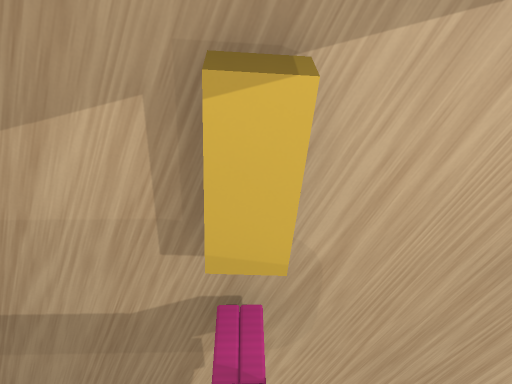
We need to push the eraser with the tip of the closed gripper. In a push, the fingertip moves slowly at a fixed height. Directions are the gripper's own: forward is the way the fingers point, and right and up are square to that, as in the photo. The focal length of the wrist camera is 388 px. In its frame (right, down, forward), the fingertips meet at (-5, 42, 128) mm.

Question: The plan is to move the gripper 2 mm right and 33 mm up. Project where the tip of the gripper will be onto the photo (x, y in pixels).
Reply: (245, 247)

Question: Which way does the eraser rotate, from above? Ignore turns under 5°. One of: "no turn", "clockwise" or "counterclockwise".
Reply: no turn

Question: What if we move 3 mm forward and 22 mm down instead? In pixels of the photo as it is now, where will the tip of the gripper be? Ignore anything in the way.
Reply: (242, 350)
